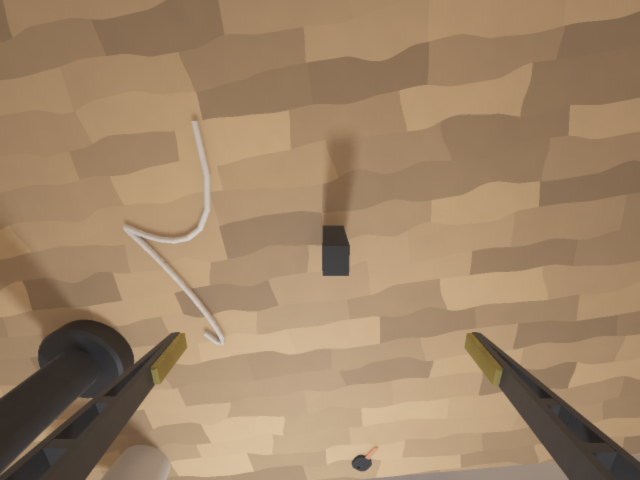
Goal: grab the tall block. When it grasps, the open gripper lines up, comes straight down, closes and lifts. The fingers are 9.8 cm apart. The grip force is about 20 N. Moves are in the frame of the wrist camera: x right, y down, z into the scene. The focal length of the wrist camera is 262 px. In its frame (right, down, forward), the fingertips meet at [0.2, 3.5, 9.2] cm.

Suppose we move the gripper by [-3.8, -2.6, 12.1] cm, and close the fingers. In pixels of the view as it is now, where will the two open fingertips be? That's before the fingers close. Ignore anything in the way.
[215, 252] and [335, 251]

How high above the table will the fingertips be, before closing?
4.4 cm

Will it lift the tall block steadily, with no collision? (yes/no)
no
